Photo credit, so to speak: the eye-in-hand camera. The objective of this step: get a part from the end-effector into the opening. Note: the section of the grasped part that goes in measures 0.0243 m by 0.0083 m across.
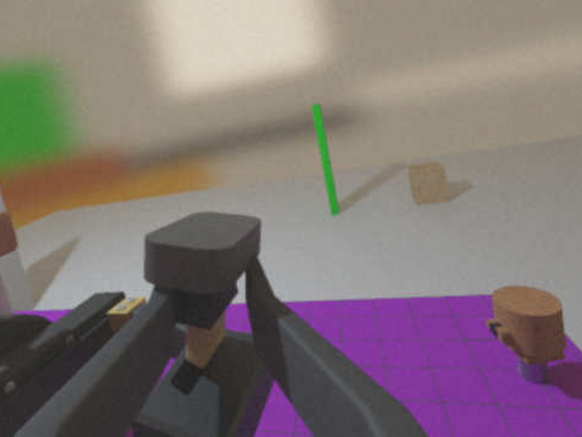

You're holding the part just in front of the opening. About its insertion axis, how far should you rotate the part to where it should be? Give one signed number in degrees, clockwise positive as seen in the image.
+4°
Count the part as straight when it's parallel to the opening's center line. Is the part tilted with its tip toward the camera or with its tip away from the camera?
It's tilted 8° with its tip toward the camera.
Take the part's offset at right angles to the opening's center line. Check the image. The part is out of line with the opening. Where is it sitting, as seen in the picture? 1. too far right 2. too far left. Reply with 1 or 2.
1
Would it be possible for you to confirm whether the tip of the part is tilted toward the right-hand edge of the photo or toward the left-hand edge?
It is tilted toward the left-hand edge.
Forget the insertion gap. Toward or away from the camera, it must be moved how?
Toward the camera
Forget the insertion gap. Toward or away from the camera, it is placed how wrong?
Too far away from the camera
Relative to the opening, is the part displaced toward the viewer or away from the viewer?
Away from the viewer
